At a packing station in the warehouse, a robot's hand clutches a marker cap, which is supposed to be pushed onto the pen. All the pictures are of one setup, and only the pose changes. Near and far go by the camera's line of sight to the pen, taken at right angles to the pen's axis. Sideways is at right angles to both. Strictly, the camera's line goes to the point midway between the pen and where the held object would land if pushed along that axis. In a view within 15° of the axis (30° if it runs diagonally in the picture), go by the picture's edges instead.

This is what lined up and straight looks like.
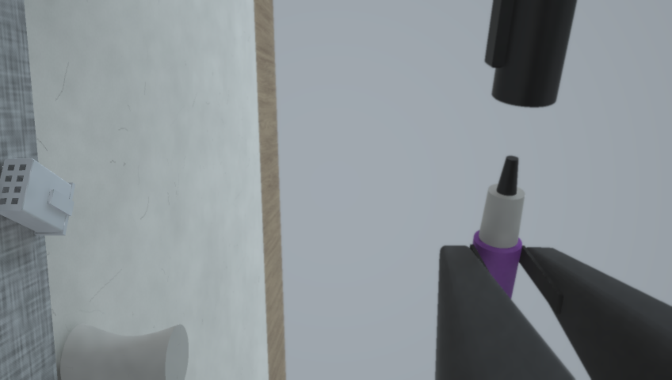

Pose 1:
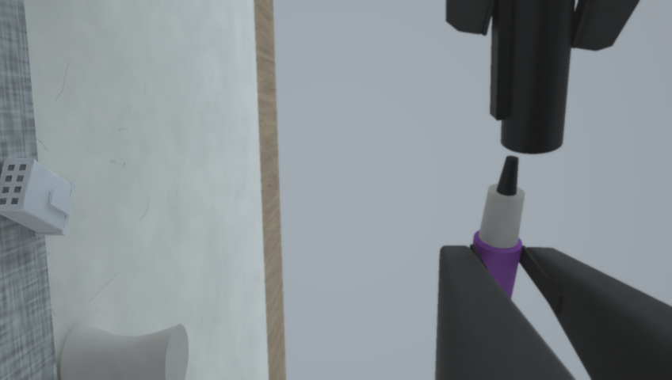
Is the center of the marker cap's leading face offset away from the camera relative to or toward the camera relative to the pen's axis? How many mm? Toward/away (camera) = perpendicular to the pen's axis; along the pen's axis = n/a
Away, 3.2 mm
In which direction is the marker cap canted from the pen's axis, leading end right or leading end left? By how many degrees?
Right, 7°

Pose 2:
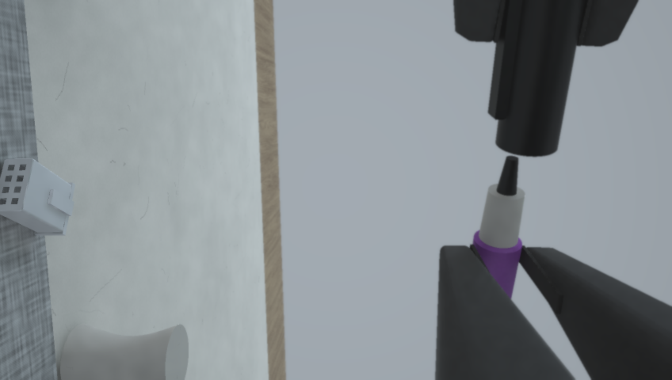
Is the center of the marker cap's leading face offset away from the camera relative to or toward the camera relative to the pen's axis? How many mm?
Away, 1.0 mm
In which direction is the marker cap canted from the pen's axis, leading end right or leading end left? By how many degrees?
Right, 2°

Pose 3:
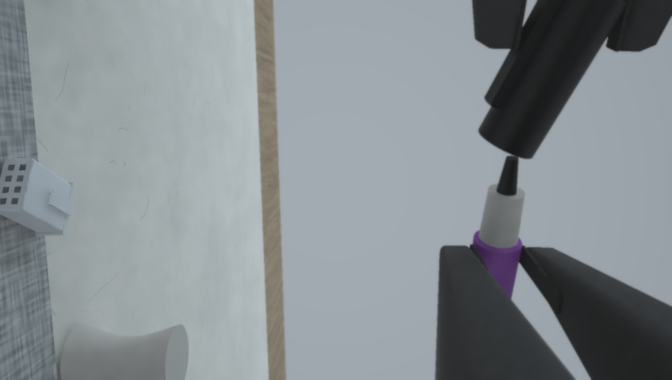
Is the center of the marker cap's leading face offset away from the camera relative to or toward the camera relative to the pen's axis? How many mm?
Toward, 1.0 mm
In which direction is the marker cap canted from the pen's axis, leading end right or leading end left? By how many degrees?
Left, 20°

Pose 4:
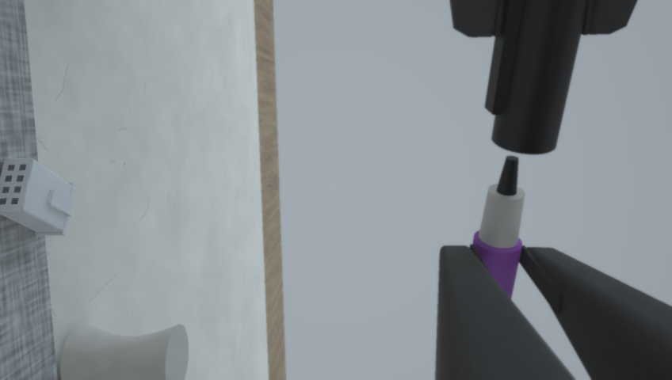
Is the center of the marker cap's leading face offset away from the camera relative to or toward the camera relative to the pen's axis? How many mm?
Toward, 3.9 mm
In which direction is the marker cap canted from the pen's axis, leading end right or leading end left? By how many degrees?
0°

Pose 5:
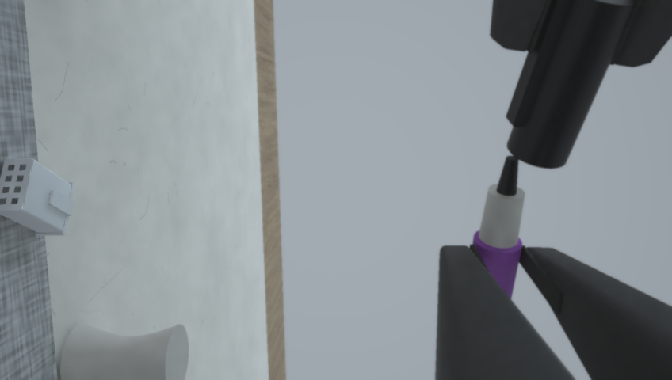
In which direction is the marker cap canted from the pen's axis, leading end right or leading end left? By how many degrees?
Left, 9°

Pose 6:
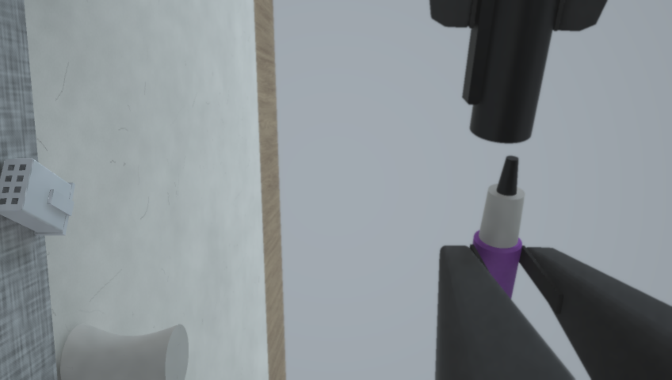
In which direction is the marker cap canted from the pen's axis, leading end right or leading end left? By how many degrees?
0°

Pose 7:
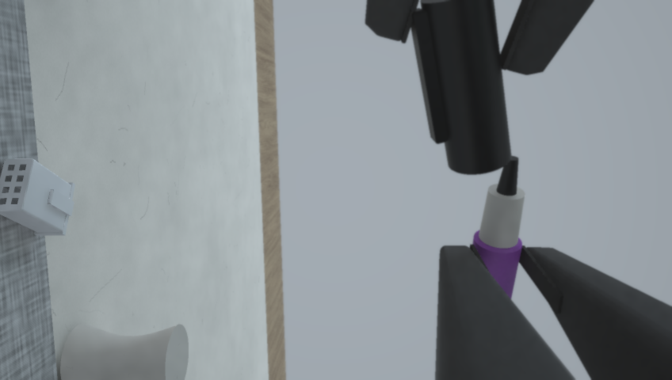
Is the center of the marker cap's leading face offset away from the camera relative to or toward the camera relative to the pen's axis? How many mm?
Toward, 8.3 mm
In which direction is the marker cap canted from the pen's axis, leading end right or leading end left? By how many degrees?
Right, 14°
